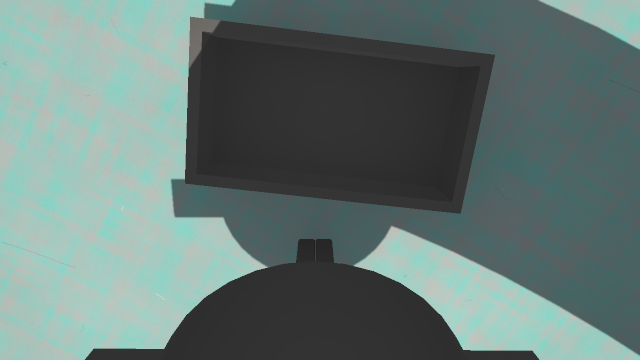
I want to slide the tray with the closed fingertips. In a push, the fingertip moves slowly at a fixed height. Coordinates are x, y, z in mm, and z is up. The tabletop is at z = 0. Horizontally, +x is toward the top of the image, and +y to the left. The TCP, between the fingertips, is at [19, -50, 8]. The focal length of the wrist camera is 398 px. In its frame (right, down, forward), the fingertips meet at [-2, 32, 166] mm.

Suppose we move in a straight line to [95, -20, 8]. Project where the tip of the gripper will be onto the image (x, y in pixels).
[233, 68]

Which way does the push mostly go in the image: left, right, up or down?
up

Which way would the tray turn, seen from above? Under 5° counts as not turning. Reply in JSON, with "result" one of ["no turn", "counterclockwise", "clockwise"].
{"result": "clockwise"}
